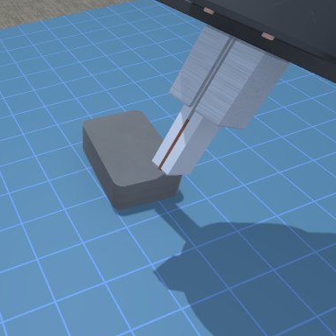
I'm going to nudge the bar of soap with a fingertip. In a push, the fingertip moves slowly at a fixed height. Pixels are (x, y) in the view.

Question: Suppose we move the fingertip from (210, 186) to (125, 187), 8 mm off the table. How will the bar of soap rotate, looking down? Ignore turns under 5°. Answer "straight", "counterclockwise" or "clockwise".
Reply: clockwise
